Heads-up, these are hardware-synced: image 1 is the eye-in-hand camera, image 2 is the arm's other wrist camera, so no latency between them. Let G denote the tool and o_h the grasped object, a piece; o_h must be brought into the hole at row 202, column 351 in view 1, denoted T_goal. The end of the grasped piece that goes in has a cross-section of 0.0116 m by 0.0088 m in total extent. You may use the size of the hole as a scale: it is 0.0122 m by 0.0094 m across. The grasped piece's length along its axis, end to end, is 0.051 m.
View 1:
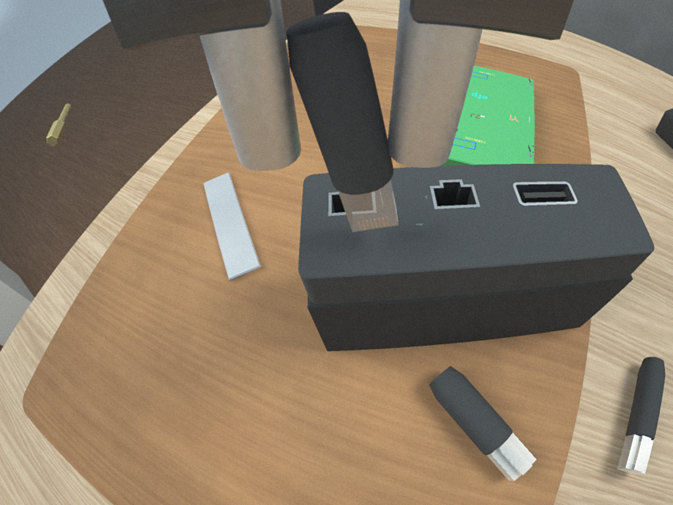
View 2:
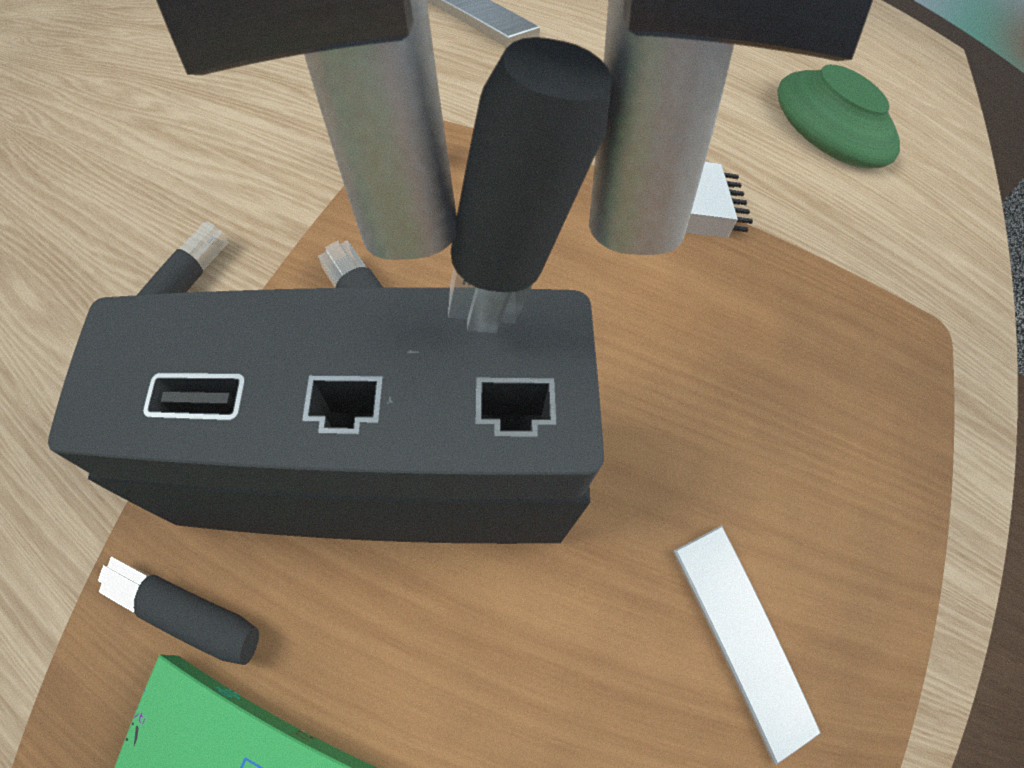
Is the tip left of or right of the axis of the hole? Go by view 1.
Right
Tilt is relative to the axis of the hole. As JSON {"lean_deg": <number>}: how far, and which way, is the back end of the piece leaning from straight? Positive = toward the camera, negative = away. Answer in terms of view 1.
{"lean_deg": -6}
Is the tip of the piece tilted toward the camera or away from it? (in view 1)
toward
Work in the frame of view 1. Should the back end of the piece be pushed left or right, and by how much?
Right, 8°
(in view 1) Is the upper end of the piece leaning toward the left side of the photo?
Yes
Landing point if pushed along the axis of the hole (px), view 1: (375, 240)
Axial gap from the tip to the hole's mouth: 9.4 mm
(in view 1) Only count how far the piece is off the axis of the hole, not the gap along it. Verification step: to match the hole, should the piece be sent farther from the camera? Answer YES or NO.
YES
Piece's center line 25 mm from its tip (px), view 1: (353, 140)
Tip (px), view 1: (374, 219)
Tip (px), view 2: (482, 304)
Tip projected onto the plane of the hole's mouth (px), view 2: (482, 332)
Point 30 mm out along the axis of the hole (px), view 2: (528, 304)
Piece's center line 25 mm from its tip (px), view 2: (509, 217)
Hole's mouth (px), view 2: (515, 400)
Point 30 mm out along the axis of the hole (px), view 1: (341, 122)
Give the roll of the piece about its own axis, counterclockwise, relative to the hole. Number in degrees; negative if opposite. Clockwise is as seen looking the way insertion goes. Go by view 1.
0
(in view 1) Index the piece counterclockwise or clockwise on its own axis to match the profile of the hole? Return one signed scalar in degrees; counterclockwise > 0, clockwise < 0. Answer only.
0
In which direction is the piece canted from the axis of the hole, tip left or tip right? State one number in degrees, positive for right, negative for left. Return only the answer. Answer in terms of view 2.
-8
